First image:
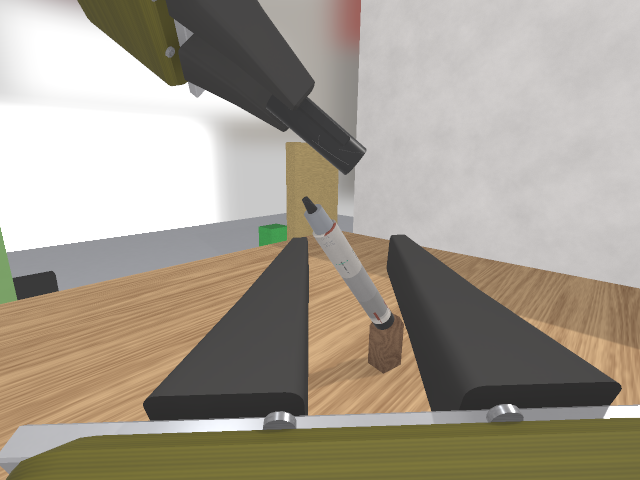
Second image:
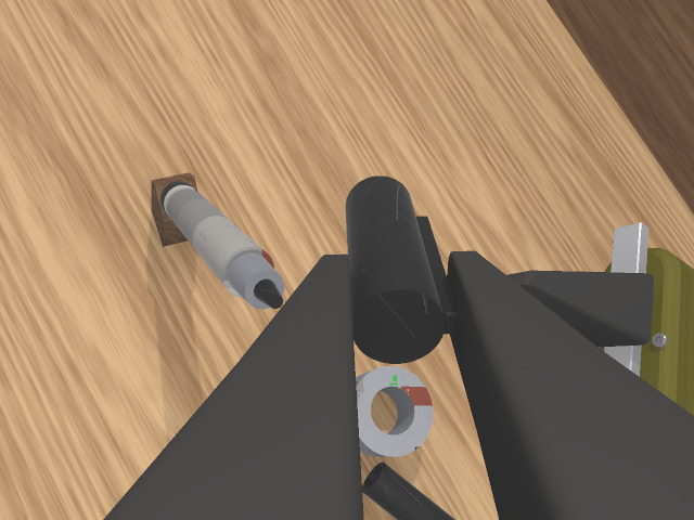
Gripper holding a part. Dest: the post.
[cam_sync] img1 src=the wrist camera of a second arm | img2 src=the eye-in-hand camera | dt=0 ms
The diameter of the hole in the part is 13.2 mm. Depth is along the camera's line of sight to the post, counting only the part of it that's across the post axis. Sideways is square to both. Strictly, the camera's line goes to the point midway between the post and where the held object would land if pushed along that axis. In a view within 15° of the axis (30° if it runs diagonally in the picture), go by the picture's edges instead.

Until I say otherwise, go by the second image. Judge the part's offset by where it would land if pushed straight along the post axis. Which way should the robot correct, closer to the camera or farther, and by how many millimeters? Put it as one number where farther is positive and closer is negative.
-3 mm

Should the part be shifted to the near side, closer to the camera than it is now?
Yes

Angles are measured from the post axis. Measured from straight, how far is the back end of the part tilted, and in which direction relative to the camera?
12°, toward the camera

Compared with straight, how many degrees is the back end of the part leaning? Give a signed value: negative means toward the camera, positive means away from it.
-12°

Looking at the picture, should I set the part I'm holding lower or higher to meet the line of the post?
lower

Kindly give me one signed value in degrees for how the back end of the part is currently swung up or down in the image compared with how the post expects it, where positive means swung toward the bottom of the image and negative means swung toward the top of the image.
+25°
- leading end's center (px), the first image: (355, 162)
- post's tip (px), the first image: (304, 198)
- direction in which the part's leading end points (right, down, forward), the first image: [0.77, 0.61, 0.18]
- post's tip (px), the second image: (276, 302)
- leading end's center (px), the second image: (378, 206)
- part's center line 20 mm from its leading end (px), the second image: (385, 247)
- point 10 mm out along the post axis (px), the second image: (291, 317)
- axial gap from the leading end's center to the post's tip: 8 mm
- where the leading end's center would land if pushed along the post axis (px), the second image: (362, 198)
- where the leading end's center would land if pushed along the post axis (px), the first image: (362, 176)
